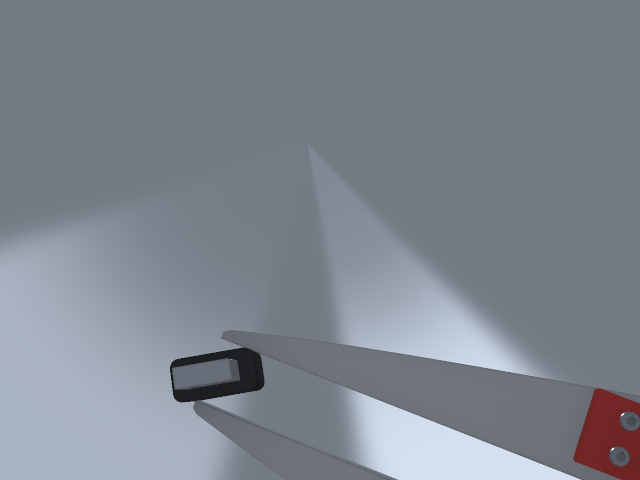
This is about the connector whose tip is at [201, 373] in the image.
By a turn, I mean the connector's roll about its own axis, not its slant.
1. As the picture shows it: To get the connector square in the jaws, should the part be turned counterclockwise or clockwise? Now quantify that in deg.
clockwise, 31°
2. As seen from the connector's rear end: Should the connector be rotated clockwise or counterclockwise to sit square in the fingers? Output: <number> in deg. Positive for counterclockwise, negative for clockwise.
31
